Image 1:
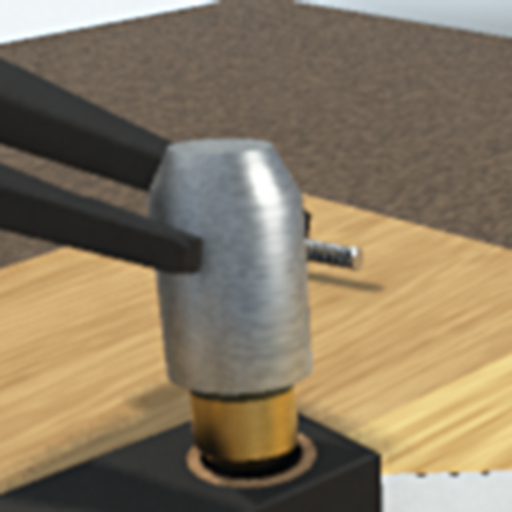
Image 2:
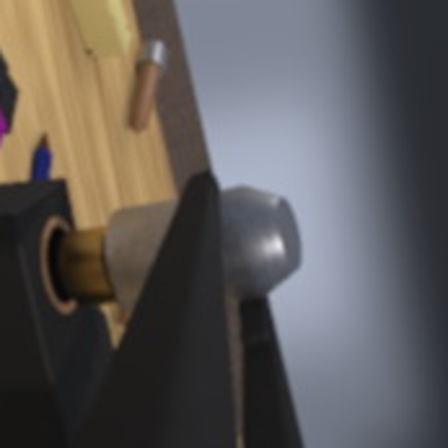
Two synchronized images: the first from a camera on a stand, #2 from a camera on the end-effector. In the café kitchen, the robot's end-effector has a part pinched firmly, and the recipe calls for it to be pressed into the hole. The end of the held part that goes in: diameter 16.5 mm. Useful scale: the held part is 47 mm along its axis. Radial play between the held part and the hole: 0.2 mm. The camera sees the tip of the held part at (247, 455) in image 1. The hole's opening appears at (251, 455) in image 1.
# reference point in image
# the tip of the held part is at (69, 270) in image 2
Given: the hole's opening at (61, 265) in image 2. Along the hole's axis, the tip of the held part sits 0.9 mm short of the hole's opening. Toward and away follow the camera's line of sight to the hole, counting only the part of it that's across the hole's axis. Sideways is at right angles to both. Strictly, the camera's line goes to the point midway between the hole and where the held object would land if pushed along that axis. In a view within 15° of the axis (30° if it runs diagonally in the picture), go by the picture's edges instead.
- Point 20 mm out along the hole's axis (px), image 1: (241, 338)
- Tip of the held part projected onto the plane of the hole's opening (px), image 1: (248, 460)

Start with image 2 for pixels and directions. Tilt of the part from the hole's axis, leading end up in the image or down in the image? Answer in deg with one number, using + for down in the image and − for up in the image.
3
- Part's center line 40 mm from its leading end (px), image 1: (225, 195)
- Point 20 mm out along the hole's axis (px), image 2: (156, 256)
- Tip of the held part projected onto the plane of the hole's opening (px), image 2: (64, 270)

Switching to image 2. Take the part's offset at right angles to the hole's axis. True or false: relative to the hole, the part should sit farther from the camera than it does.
False

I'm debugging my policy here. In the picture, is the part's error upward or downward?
Downward

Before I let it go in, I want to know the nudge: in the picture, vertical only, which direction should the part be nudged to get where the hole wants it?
Up

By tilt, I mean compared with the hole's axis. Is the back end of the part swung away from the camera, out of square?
No

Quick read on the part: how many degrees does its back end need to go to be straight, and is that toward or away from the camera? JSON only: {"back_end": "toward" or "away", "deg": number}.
{"back_end": "away", "deg": 7}

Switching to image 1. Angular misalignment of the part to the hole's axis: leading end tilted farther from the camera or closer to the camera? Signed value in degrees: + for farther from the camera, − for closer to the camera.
-8

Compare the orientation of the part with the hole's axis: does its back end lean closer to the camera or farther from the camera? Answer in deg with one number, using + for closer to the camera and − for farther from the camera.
-8
